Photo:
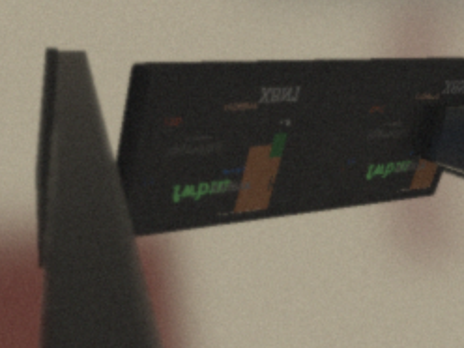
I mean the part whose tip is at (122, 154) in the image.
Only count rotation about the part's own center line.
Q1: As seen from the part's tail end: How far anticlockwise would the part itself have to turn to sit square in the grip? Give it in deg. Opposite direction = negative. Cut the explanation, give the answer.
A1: -16.2
